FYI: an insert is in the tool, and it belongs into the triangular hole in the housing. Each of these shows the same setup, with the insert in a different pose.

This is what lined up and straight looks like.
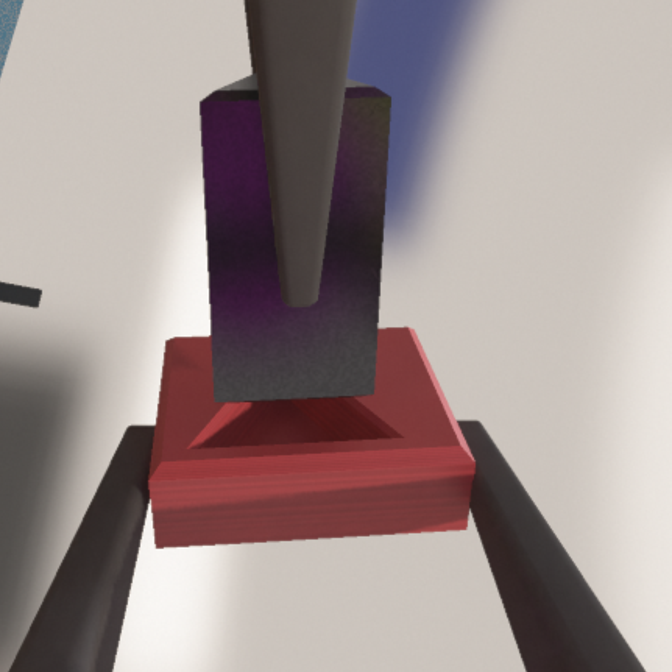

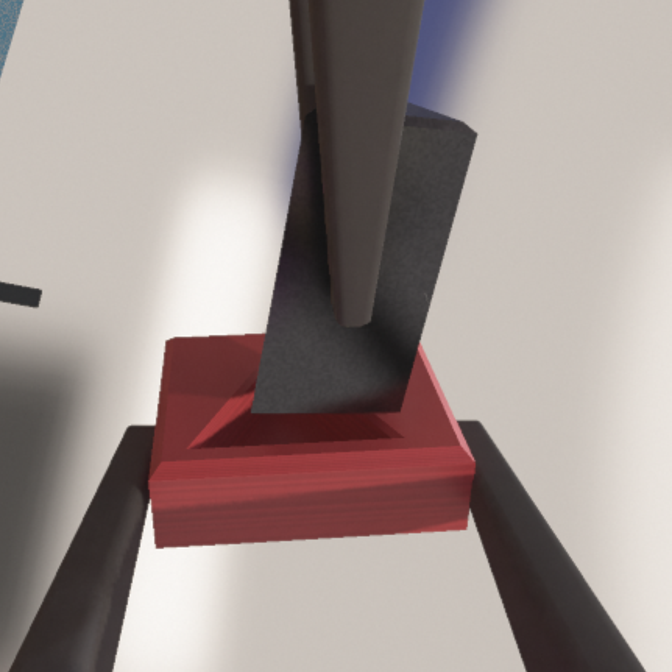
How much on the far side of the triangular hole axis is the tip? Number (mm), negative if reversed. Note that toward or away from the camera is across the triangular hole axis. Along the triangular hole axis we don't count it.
1
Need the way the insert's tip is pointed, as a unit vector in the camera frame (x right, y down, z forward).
[-0.16, 0.91, 0.38]

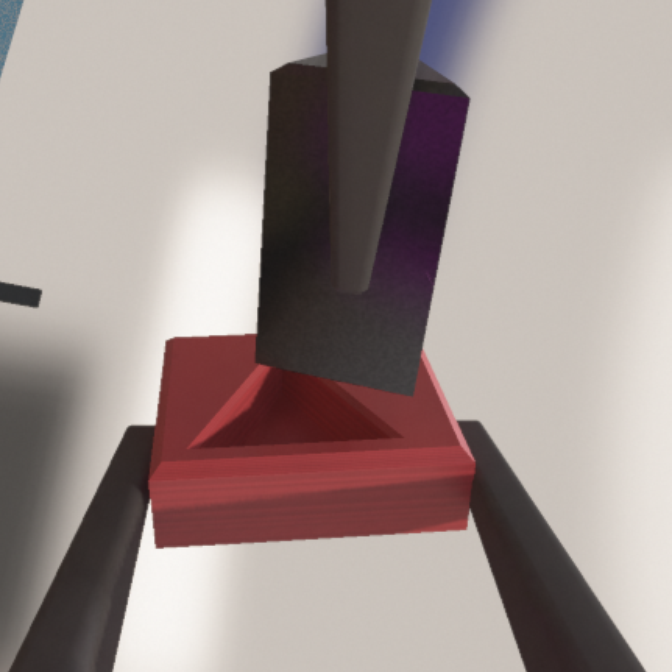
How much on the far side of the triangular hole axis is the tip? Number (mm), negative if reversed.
1
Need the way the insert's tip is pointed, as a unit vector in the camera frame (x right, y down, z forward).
[-0.05, 0.88, 0.48]

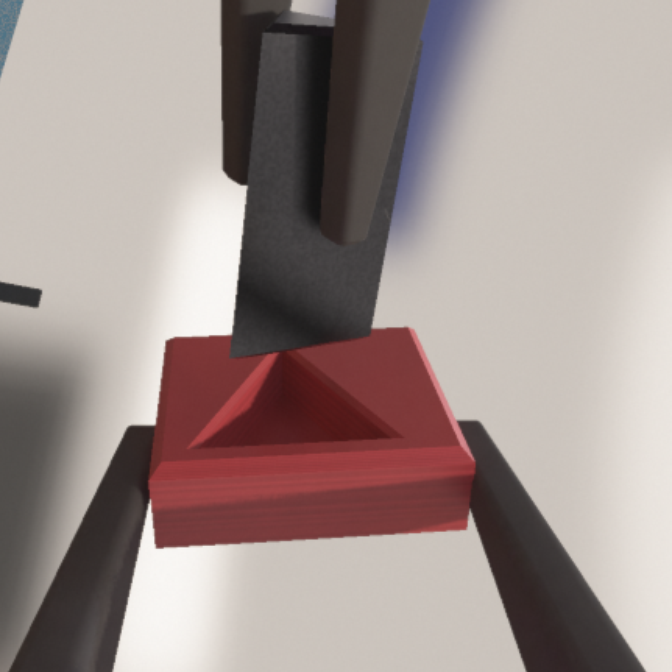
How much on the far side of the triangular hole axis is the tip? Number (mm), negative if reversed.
3
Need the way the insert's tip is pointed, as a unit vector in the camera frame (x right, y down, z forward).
[-0.11, 0.93, 0.35]

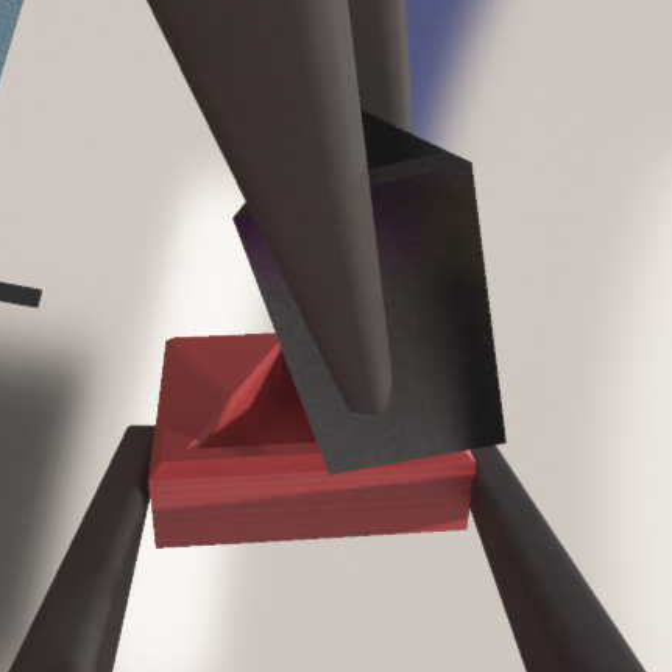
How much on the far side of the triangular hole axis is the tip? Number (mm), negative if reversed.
-11
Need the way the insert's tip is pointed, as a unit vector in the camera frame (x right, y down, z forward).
[0.26, 0.77, 0.58]

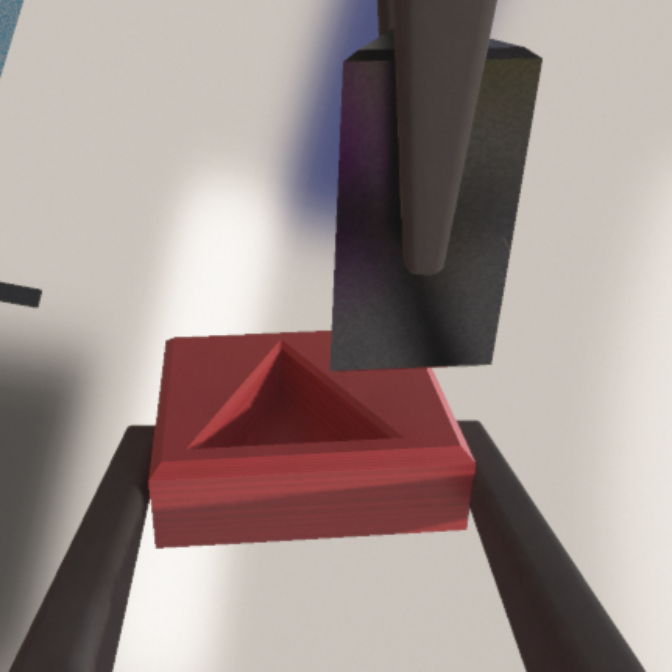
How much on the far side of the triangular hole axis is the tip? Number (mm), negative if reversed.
2
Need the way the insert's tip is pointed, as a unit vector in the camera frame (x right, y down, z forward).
[0.00, 0.89, 0.45]

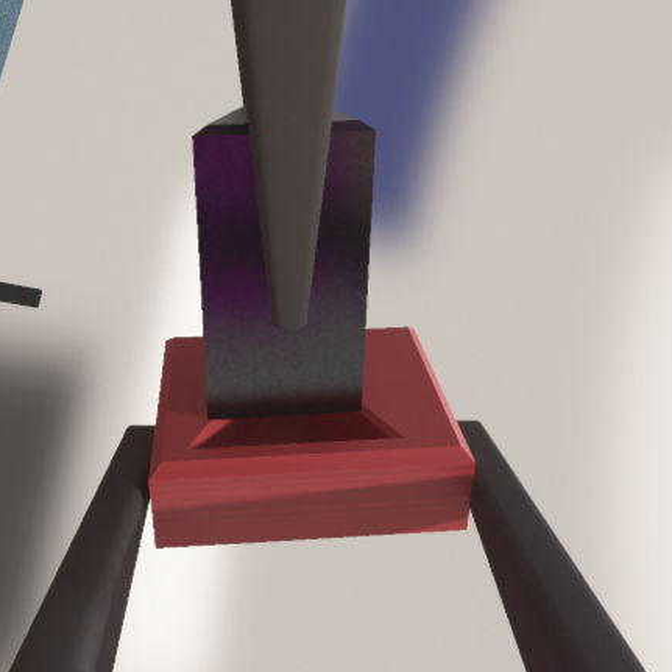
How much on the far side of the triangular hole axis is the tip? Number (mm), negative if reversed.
2
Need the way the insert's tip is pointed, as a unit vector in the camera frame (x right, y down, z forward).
[0.01, 0.92, 0.40]
